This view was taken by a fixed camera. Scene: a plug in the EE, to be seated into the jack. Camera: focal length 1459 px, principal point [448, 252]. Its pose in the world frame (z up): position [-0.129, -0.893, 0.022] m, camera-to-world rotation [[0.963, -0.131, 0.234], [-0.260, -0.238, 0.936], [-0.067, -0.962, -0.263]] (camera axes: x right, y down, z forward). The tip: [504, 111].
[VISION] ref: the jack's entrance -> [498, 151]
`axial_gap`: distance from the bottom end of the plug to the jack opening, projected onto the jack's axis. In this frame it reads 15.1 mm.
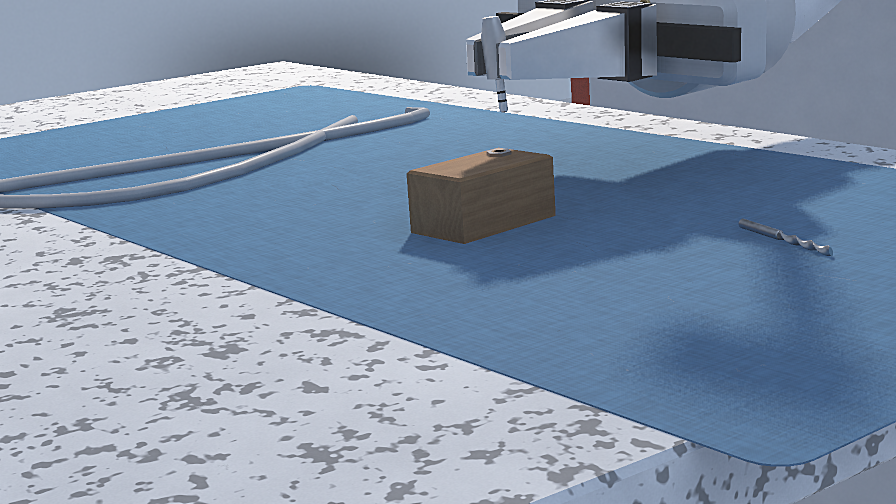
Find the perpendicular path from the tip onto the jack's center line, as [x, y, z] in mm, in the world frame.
[-3.8, -2.3, 0.0]
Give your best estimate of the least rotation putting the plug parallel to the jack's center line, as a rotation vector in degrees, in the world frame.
[3, 4, 0]
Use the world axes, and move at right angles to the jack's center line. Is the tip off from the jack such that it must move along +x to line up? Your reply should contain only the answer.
No
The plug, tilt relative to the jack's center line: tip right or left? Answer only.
Right
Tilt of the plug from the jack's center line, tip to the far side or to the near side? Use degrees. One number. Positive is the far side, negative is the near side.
-2
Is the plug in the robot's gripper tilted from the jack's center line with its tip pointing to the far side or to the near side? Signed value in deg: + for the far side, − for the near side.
-2
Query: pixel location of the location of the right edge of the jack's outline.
[504, 150]
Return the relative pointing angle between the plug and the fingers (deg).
92°
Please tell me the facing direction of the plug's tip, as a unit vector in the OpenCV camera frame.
[0.15, 0.96, 0.22]
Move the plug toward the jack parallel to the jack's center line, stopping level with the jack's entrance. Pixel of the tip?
[506, 148]
